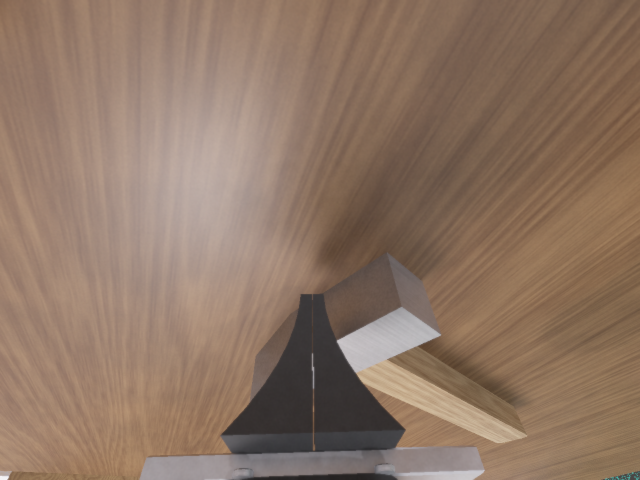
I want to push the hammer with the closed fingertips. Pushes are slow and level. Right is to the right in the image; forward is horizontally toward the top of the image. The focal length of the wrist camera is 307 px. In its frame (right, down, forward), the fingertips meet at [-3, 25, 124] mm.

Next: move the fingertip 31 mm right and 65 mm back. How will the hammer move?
It slides along with almost no turn.

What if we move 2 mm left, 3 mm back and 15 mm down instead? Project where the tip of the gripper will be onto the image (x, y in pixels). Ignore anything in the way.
[307, 280]

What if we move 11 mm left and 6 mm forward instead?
[282, 294]
